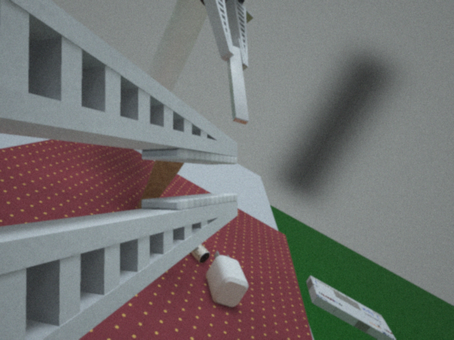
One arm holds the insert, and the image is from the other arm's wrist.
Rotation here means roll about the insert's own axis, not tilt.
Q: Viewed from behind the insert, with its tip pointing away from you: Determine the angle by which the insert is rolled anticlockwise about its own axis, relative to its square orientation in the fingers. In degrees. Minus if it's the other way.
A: -20.4
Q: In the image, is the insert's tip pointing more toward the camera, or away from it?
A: toward
